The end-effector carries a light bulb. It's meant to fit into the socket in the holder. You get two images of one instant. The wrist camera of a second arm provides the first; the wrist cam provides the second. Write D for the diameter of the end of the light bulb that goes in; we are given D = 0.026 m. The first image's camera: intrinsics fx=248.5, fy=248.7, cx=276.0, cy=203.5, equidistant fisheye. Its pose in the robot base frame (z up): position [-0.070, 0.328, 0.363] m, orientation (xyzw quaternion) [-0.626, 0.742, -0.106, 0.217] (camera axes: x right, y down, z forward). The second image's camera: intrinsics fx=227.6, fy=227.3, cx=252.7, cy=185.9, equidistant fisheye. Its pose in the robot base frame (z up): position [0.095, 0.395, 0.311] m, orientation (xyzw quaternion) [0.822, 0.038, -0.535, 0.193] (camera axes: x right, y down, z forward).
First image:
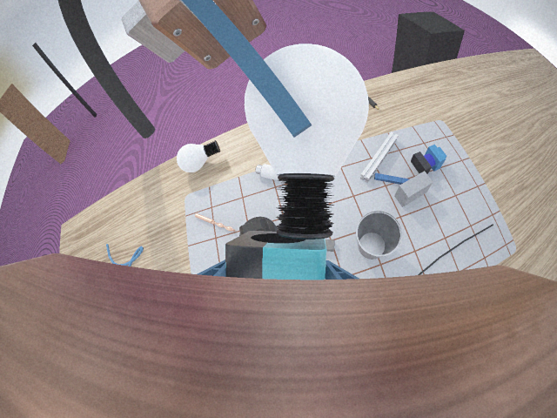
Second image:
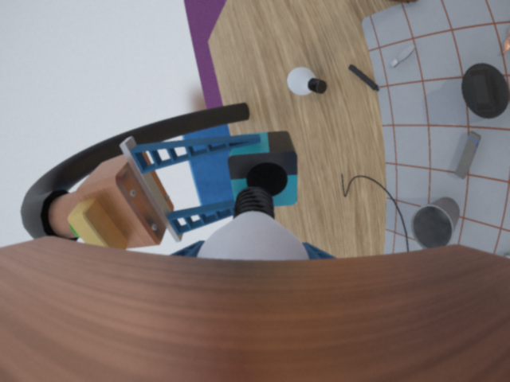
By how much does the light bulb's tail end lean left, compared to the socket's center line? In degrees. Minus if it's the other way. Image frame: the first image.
0.0
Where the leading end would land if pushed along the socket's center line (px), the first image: (304, 242)
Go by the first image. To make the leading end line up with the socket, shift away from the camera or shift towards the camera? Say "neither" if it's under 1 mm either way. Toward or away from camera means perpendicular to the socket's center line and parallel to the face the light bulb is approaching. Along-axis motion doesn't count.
Away
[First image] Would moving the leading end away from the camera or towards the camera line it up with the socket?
Away
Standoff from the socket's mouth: 0.4 cm
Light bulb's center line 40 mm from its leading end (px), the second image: (253, 246)
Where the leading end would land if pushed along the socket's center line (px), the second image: (254, 197)
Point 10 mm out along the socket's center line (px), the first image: (279, 217)
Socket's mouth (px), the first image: (278, 237)
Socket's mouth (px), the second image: (267, 180)
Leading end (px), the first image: (304, 234)
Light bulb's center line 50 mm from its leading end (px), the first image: (306, 122)
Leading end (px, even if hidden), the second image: (254, 200)
